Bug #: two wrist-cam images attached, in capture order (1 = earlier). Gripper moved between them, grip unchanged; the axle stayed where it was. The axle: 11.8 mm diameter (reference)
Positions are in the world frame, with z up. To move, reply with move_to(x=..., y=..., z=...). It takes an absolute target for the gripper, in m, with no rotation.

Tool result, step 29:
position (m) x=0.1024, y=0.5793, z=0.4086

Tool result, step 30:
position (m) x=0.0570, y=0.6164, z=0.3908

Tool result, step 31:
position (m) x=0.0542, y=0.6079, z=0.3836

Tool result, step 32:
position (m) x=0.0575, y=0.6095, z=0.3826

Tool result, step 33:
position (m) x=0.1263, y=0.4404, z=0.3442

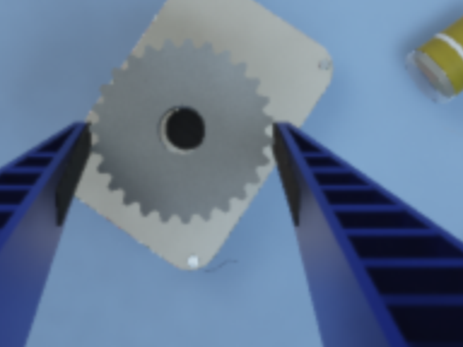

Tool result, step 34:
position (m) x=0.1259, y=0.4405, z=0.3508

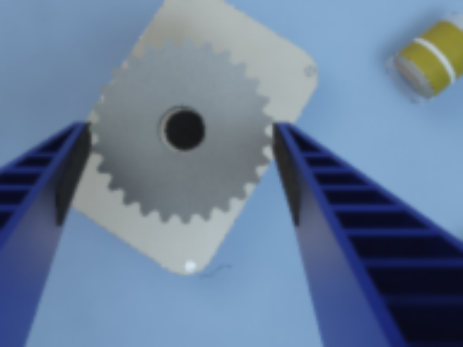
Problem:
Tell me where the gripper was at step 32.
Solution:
x=0.0575, y=0.6095, z=0.3826
